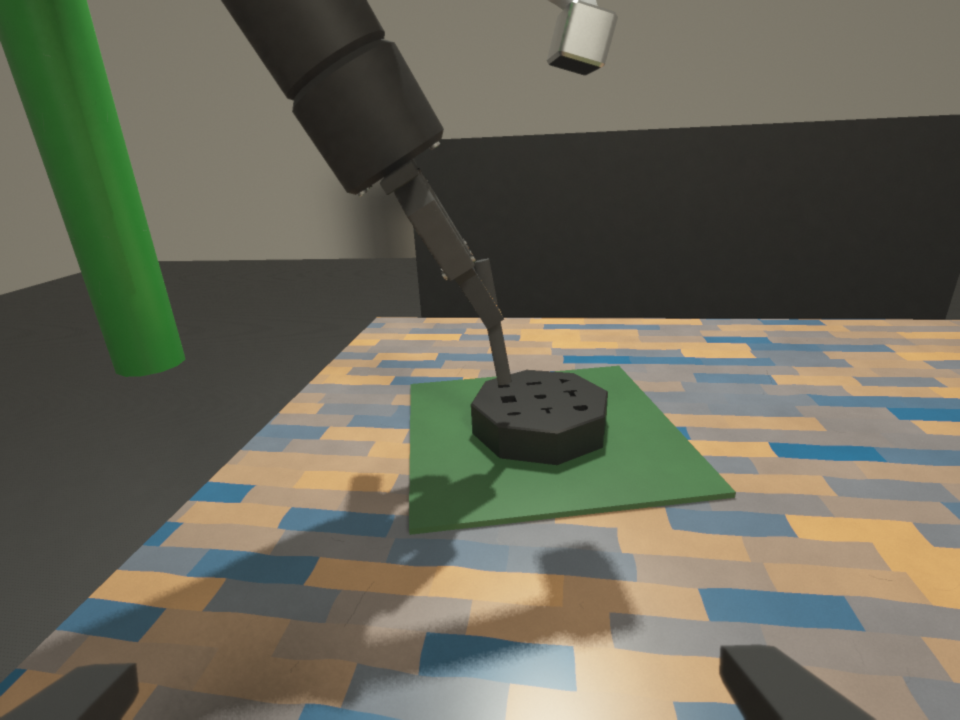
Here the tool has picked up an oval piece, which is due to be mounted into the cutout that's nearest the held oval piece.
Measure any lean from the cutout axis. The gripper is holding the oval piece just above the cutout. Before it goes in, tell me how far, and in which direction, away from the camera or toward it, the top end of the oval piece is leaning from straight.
2 degrees, toward the camera
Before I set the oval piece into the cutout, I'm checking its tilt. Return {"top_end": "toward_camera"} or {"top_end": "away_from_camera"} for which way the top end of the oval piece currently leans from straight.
{"top_end": "toward_camera"}
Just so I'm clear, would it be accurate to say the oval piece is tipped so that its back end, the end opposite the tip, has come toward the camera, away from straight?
Yes
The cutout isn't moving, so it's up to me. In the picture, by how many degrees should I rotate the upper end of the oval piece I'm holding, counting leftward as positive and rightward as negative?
-8°
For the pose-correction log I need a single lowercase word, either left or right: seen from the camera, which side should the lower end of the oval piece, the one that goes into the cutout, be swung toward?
left
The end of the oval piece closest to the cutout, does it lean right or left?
It leans right.
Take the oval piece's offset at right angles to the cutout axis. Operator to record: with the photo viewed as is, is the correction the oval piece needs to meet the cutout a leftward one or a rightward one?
Rightward
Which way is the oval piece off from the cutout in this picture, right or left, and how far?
Left, 5.1 mm
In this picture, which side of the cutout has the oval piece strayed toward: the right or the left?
It has strayed toward the left.
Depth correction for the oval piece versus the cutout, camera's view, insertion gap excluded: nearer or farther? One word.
farther
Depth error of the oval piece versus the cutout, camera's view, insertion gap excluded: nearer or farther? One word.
nearer
